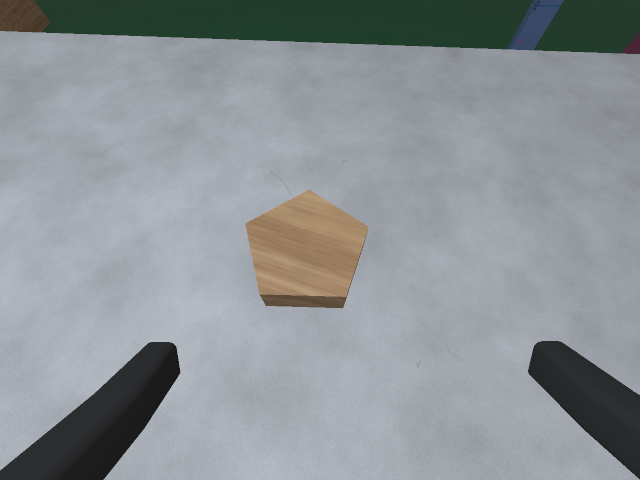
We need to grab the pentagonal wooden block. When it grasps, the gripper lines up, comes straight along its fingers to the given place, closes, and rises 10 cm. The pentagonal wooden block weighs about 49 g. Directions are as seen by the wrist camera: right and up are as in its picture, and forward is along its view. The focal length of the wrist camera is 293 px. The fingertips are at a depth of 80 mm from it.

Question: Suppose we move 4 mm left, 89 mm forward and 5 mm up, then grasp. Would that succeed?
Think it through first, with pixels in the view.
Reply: Open fingertips: [246, 287] and [413, 287]
Their height above the table: 12 mm
Way in: clear.
The fingers overlap it by 13 mm from their tips.
Width at the pads: 50 mm
Once gripped, the pads press on it about 20° from head-on.
Weight: about 49 g
Center of mass: [306, 251]
The pads can hold that.
Answer: Yes

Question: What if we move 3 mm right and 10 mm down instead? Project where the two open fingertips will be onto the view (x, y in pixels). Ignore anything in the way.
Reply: [189, 397] and [541, 396]

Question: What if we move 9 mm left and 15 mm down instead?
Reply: [144, 414] and [496, 413]

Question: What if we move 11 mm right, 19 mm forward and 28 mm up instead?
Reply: [239, 253] and [522, 253]

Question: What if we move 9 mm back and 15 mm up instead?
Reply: [161, 313] and [556, 312]

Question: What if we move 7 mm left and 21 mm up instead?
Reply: [151, 282] and [504, 281]

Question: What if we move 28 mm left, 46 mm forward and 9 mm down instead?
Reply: [164, 336] and [388, 335]
